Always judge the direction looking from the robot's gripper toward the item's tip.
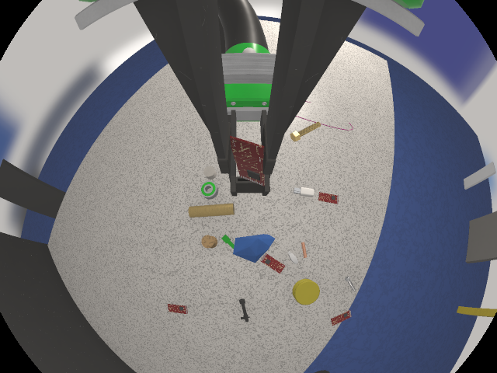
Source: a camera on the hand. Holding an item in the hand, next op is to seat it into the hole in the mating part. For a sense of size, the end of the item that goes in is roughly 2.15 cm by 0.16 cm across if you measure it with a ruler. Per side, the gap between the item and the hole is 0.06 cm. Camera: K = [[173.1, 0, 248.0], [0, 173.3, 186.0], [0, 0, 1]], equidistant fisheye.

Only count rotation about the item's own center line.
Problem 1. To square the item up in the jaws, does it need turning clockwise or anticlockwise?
Anticlockwise
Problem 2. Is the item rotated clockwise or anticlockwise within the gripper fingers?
Clockwise
